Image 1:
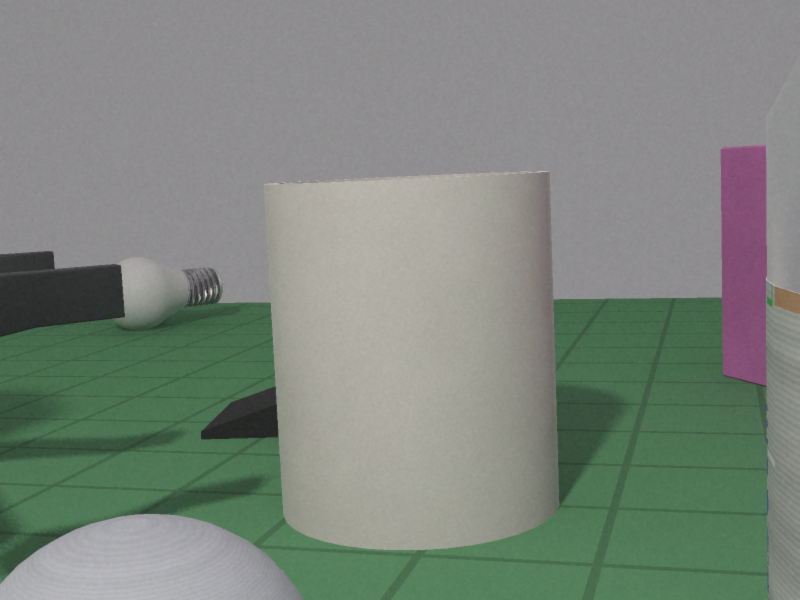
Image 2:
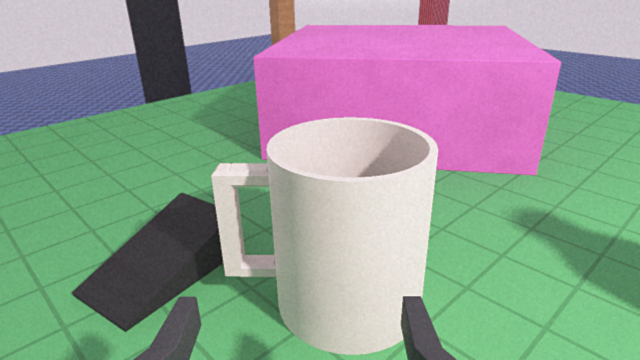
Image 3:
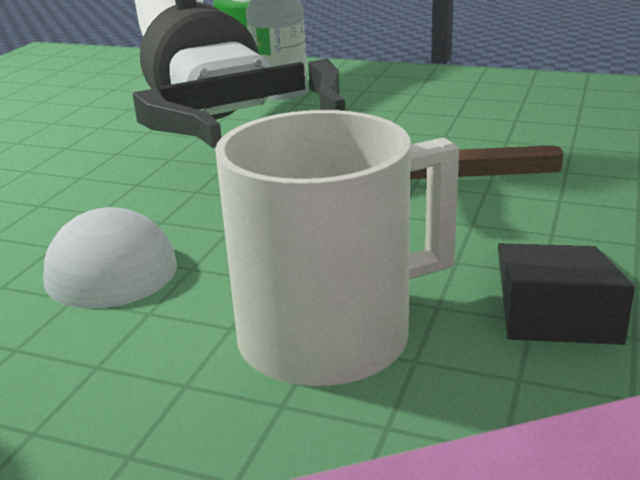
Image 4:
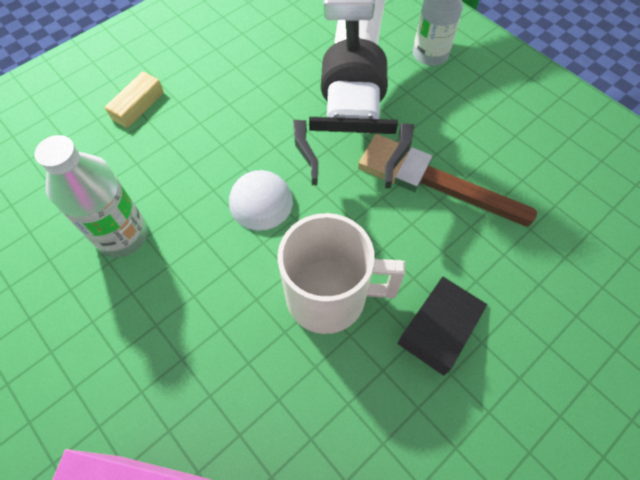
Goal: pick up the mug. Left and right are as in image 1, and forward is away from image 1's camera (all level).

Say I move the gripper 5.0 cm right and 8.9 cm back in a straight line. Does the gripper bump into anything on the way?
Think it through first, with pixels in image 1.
Path of the gripper's tip: [82, 280] to [217, 317]
Height above the table: 7.2 cm to 7.2 cm
Nothing is in the way.
Answer: No
